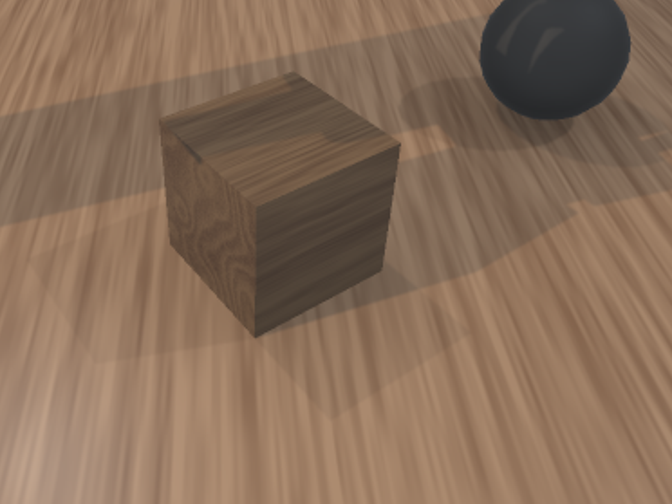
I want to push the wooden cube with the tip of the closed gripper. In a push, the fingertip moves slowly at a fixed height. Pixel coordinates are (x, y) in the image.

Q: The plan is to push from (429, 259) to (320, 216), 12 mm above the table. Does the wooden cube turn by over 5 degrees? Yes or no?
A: Yes
